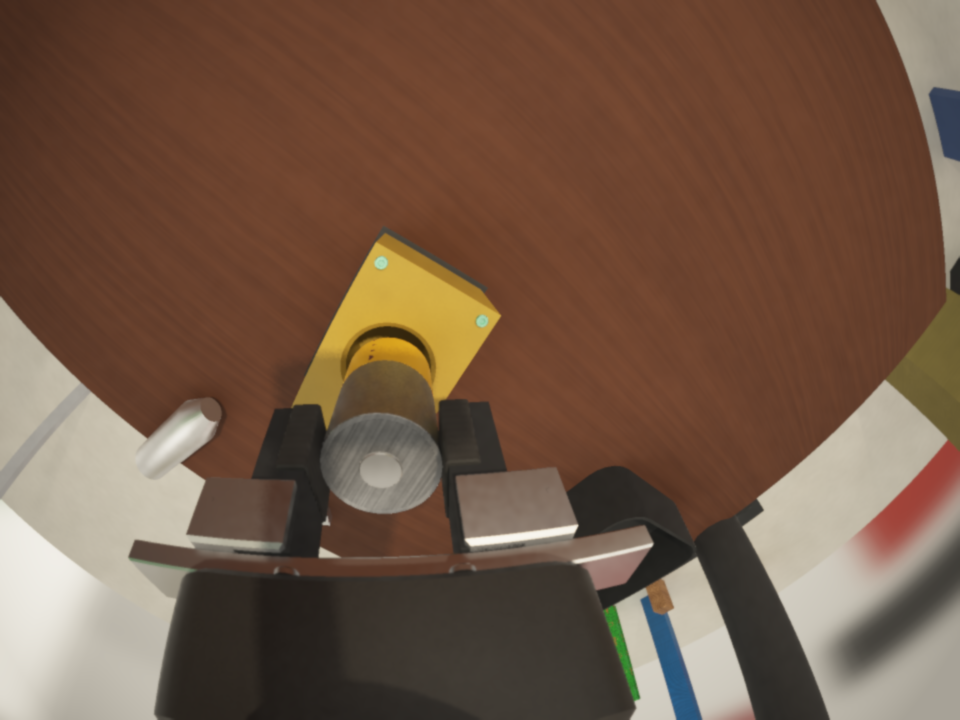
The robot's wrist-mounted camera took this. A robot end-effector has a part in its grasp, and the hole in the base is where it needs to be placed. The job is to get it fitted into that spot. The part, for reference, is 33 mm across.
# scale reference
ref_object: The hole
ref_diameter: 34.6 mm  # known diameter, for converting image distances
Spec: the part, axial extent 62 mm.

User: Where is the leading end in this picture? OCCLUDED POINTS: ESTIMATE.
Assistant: [389, 377]
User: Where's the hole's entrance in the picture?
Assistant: [387, 369]
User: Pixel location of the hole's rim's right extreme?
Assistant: [430, 374]
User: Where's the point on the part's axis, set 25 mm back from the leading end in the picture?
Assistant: [386, 406]
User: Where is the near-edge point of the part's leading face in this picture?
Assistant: [394, 337]
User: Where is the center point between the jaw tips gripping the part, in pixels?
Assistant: [382, 433]
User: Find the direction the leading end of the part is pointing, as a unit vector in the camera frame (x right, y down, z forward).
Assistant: [-0.16, -0.36, 0.92]
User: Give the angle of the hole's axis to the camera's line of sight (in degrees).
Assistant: 23
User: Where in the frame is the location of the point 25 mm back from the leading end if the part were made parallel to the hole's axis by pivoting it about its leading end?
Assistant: [385, 407]
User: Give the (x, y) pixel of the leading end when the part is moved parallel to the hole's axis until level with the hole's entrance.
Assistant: [389, 375]
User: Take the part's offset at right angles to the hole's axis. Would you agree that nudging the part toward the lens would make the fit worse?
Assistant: No
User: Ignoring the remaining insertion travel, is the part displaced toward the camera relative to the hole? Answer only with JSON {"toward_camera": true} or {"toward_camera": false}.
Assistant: {"toward_camera": false}
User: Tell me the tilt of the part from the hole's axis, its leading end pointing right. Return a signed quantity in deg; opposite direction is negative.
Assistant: 0
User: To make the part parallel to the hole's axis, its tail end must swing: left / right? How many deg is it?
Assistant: 0°
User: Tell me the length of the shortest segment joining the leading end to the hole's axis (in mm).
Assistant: 2.8
